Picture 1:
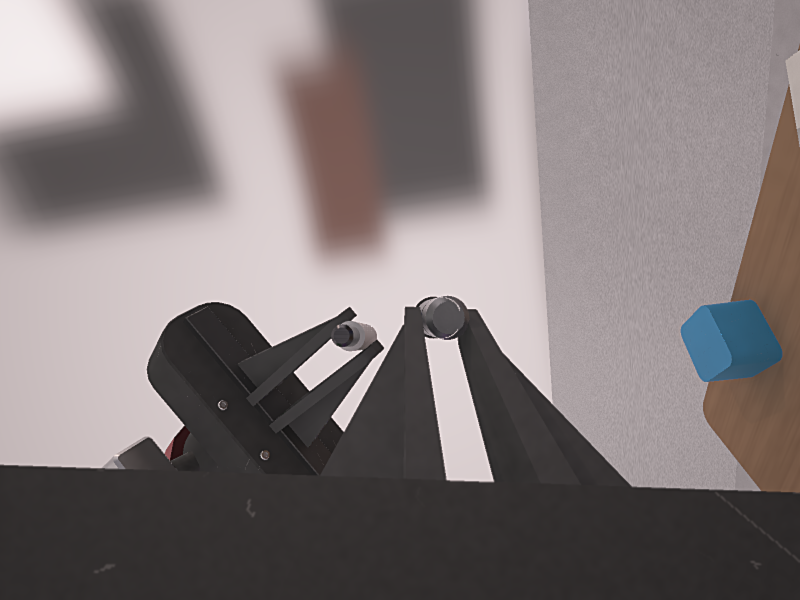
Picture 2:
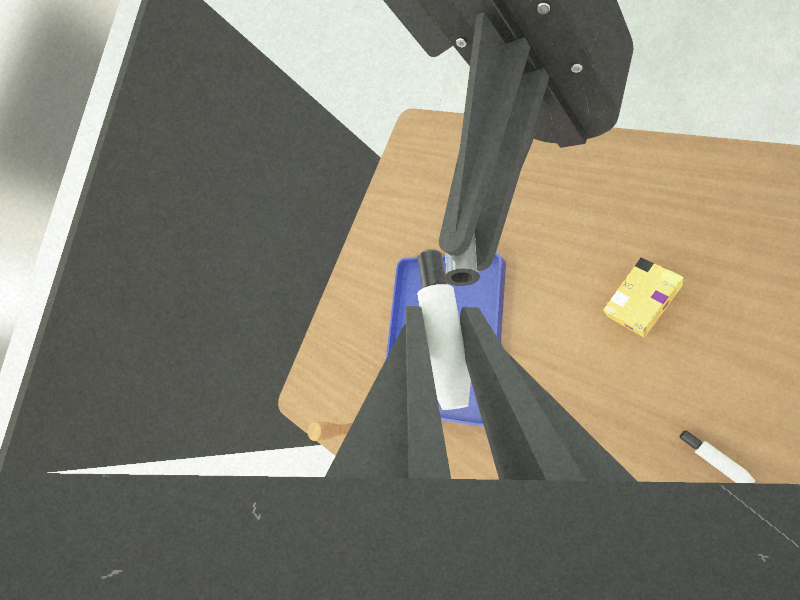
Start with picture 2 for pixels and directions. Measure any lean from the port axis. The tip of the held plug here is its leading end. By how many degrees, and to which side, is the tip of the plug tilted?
8° to the left
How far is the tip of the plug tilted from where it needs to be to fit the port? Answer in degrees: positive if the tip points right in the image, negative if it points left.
-8°
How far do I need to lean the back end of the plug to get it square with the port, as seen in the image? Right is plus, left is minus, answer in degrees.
-8°
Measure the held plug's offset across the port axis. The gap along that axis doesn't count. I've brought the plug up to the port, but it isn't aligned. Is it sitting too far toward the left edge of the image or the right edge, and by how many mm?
The left edge, 11.7 mm
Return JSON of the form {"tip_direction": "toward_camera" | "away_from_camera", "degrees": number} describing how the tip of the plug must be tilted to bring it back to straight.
{"tip_direction": "away_from_camera", "degrees": 7}
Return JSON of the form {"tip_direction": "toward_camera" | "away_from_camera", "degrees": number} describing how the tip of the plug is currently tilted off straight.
{"tip_direction": "toward_camera", "degrees": 7}
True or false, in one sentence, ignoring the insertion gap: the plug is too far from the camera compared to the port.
False, it is not too far from the camera.
